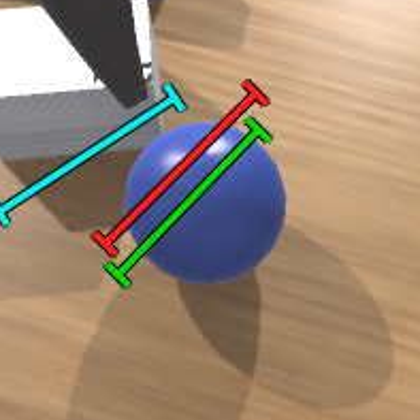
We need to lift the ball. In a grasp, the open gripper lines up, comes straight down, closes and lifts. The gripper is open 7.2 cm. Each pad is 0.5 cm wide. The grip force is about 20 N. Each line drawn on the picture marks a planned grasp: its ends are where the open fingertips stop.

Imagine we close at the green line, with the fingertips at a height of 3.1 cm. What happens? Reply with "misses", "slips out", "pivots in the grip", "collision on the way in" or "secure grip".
secure grip
